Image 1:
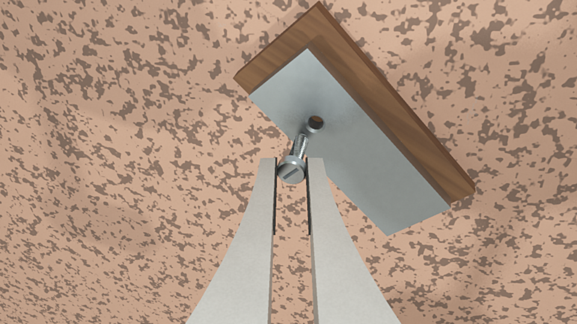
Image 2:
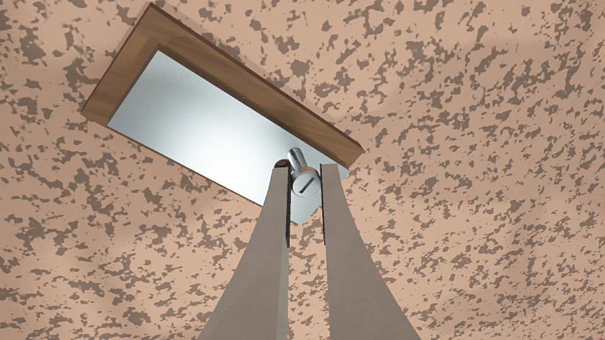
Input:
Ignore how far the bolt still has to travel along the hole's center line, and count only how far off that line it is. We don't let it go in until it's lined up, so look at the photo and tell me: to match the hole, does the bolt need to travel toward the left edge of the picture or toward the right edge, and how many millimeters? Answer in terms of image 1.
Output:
Toward the right edge, 3.0 mm

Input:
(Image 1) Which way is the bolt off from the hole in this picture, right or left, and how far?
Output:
Left, 3.0 mm

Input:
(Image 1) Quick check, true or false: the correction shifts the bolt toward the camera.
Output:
True

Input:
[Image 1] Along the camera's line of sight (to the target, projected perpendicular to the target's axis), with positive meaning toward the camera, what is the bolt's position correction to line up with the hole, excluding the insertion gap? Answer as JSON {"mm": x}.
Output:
{"mm": 8.1}

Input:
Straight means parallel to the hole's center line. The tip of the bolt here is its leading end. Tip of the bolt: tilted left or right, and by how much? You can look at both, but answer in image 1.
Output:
Left by 2°
